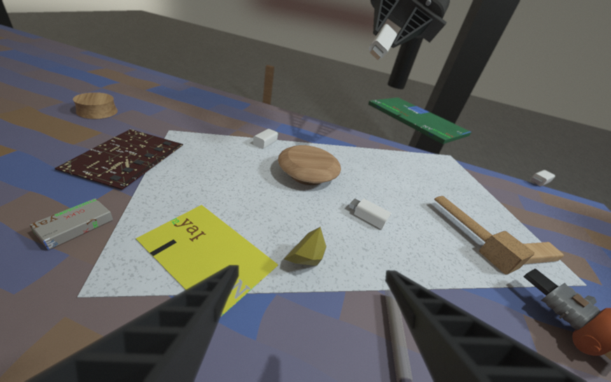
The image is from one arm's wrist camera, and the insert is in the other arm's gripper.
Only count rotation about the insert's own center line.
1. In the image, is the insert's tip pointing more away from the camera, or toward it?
Toward
